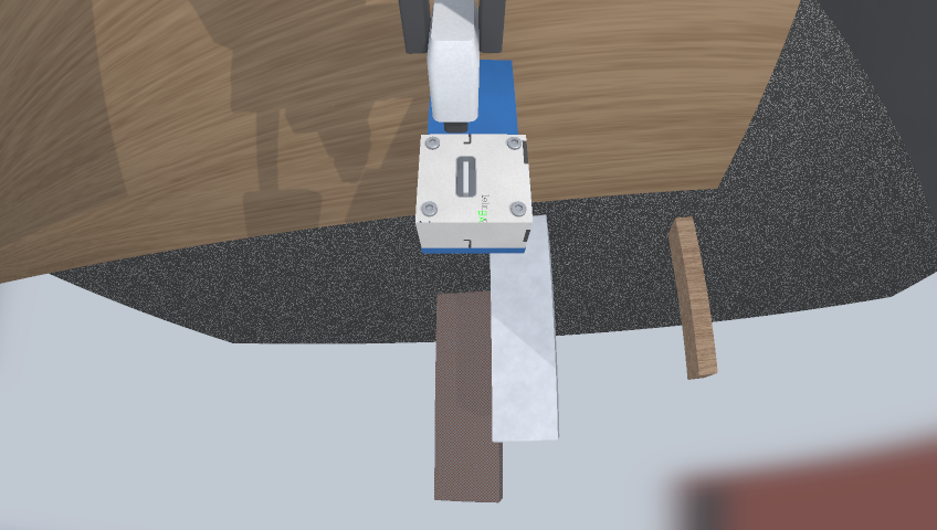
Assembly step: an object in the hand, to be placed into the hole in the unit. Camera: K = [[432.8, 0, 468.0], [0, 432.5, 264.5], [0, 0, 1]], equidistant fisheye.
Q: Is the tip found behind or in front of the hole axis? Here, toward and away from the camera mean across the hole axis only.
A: in front
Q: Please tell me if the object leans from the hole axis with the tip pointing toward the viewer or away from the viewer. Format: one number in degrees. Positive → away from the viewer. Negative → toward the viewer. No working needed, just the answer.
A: 0
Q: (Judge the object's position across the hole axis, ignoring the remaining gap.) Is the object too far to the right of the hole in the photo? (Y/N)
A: N
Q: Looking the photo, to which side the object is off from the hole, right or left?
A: Left
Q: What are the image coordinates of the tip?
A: (456, 109)
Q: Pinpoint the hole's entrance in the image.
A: (466, 176)
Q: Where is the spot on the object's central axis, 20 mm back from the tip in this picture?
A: (455, 63)
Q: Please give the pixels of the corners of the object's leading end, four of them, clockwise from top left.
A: (445, 88), (468, 88), (468, 133), (444, 133)
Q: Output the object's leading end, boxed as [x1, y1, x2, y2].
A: [444, 88, 468, 133]
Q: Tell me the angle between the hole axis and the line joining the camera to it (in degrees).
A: 33
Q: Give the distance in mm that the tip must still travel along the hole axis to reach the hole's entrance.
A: 47.5 mm
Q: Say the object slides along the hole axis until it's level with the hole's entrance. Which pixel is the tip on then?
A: (459, 186)
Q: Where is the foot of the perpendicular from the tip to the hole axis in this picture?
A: (465, 97)
